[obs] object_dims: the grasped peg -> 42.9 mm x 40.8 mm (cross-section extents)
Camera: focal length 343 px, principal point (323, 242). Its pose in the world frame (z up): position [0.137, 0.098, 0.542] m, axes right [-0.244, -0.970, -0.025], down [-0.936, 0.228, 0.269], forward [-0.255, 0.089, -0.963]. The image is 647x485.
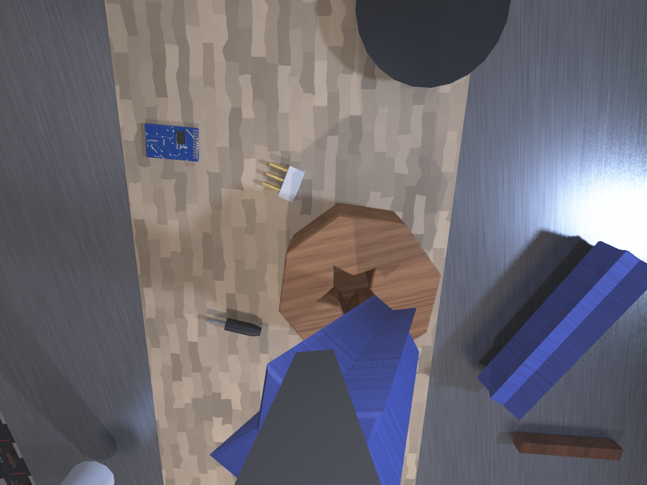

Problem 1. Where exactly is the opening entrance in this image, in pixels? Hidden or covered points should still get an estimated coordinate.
(351, 293)
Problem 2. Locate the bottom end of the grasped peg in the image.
(387, 328)
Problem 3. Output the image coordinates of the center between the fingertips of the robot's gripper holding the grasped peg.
(323, 424)
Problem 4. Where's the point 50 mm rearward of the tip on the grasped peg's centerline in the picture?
(375, 349)
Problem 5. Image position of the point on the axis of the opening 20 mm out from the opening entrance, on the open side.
(352, 306)
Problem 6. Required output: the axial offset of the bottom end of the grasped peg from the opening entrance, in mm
29.3 mm
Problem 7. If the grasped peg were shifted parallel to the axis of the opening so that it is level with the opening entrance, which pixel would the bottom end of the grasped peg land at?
(381, 307)
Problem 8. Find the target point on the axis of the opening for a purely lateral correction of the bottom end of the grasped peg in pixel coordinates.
(353, 313)
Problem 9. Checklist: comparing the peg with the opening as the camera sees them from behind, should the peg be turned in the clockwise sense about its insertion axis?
No
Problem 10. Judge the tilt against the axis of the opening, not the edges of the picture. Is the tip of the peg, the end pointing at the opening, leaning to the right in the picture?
Yes
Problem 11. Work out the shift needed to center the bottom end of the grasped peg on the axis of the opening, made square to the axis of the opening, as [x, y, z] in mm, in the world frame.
[15.4, 18.4, 0.0]
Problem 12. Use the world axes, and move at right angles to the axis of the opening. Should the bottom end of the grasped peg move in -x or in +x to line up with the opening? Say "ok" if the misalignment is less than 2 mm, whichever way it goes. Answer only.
+x
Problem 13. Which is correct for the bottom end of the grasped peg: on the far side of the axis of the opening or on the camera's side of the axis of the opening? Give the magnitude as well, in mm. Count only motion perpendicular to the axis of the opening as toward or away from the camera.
Far side, 15.2 mm
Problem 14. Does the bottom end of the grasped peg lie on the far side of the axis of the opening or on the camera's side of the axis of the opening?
Far side
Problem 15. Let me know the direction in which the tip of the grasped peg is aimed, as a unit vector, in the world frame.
[-0.36, -0.20, -0.91]
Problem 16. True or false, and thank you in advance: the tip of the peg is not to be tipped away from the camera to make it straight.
True
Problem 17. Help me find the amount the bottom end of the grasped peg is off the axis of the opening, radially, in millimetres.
24.0 mm
